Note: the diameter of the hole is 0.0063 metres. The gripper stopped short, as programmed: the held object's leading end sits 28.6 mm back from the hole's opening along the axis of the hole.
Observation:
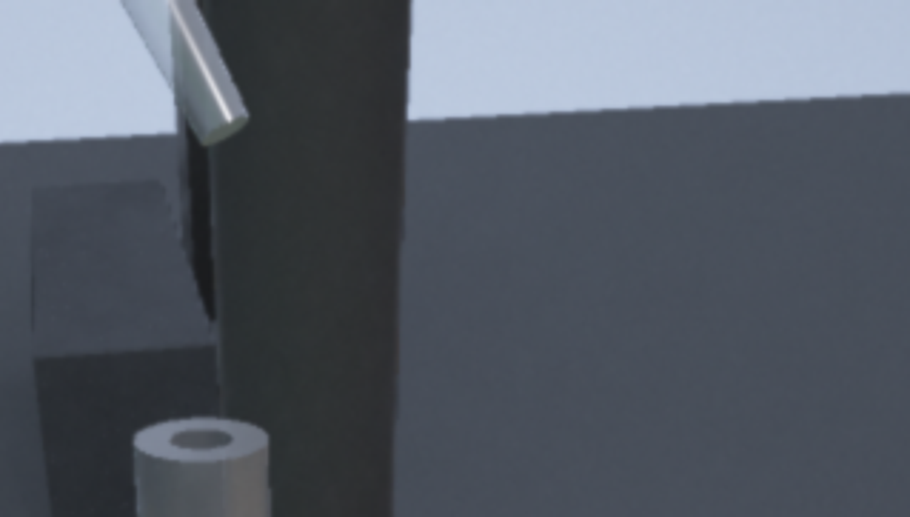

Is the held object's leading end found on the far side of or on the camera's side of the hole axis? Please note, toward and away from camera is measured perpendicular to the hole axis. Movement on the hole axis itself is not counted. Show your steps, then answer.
Tip at (225, 130), hole at (201, 439)
Gap along the axis ≈ 28.6 mm
Pushed straight in, it lands at (231, 445)
Its miss has a component of 6.3 px towards the camera
Scale that way ≈ 3.28 px/mm
Offset = 6.3 / 3.28 = 1.9 mm
Answer: camera's side
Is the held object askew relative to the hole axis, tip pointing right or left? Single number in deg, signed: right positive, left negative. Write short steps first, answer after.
Tip at (225, 130)
10 mm back along its center line: (170, 25)
If it were straight, that would be at (222, 5)
The difference has a component of 52.8 px left
At about 11.69 px/mm, that's 52.8 / 11.69 = 4.5 mm
Its back end leans asin(4.5 / 10) = 27° that way, so its tip points right
Answer: 27
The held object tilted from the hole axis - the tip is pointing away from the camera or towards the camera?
towards
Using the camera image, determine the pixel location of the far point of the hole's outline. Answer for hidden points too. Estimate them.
(201, 429)
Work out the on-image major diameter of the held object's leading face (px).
54 px
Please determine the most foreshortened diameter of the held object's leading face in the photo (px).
14 px
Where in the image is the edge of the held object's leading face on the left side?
(201, 143)
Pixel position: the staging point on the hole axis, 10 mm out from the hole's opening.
(198, 337)
